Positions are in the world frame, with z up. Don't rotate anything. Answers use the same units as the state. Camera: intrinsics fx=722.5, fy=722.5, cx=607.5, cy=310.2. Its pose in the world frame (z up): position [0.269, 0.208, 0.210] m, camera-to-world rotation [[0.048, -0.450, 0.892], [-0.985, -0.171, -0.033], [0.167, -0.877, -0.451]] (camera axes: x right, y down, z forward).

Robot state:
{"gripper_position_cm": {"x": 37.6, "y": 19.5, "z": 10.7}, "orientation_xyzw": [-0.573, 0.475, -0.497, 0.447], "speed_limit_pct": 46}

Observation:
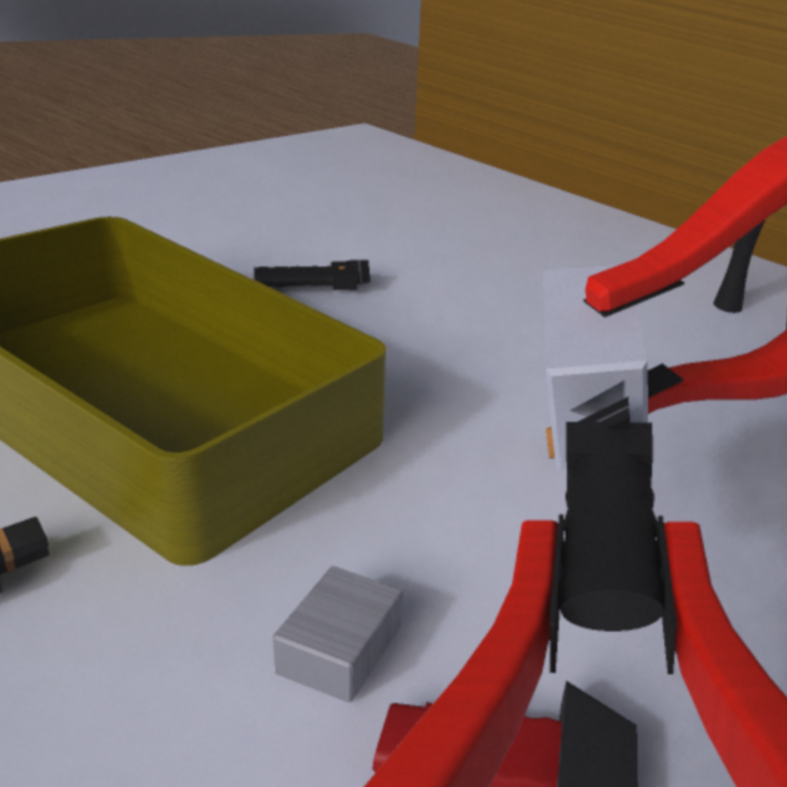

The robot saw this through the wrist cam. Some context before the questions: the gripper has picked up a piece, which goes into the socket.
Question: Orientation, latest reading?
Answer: [-0.573, 0.475, -0.497, 0.447]
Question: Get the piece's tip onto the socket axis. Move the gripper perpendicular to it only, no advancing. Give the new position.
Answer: {"x": 37.6, "y": 19.5, "z": 10.9}
